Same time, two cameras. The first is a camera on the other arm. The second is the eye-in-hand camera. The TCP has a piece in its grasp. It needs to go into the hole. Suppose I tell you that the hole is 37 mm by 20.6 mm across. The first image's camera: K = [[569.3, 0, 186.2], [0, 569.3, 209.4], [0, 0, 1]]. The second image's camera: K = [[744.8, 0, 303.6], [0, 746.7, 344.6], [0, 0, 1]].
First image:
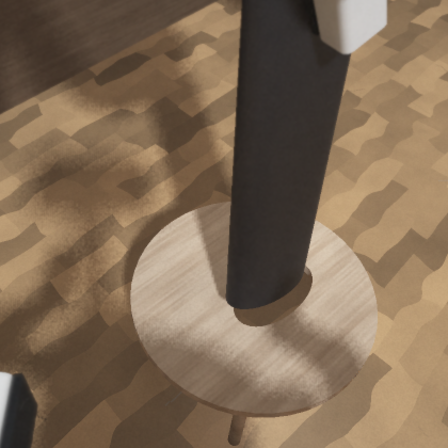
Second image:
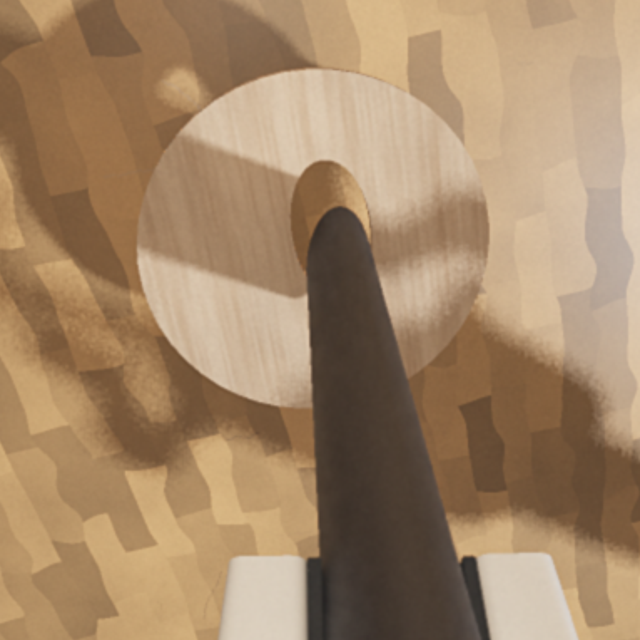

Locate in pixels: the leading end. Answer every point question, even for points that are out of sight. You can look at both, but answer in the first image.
[265, 284]

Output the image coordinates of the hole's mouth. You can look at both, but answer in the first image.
[273, 292]

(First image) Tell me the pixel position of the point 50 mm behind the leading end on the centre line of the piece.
[279, 183]

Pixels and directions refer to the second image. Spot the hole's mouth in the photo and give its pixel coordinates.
[331, 231]

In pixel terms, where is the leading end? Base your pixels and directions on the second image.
[338, 268]

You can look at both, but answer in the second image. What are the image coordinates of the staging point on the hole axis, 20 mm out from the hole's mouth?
[340, 257]

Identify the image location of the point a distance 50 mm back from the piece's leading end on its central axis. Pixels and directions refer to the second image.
[353, 365]

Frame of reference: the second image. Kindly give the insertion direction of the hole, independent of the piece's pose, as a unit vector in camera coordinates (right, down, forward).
[-0.07, -0.44, 0.90]

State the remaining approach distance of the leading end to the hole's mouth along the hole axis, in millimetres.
10.7 mm

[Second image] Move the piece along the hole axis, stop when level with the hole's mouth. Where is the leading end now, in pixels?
[333, 254]

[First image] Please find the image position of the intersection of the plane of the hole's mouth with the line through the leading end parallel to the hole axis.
[261, 300]

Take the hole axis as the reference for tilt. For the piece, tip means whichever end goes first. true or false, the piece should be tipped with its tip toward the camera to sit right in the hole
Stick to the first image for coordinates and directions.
false

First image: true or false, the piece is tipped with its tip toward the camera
true

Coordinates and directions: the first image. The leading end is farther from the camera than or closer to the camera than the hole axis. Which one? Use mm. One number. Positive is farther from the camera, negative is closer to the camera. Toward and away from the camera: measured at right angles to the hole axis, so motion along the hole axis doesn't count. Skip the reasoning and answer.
-5.1

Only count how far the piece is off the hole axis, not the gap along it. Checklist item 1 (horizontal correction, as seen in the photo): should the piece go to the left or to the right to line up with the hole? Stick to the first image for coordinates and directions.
Right

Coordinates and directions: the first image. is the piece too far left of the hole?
yes

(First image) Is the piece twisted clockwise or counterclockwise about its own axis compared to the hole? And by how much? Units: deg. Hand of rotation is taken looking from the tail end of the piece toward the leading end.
clockwise, 9°

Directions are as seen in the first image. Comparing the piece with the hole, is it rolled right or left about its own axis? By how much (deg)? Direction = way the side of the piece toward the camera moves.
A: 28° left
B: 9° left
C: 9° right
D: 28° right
B

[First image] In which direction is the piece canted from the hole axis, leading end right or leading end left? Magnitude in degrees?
right, 3°

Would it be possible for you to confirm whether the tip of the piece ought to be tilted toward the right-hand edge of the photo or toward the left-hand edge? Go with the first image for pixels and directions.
It ought to be tilted toward the left-hand edge.
